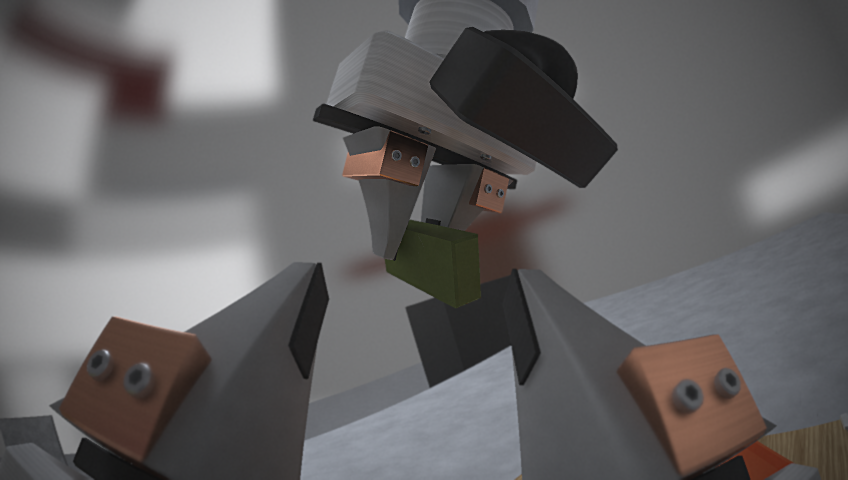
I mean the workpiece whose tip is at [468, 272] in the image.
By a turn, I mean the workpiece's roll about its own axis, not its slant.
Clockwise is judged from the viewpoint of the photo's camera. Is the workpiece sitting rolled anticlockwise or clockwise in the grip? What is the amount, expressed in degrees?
Anticlockwise, 22°
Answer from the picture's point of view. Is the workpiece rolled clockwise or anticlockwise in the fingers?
Anticlockwise
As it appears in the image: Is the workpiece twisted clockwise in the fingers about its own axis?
No
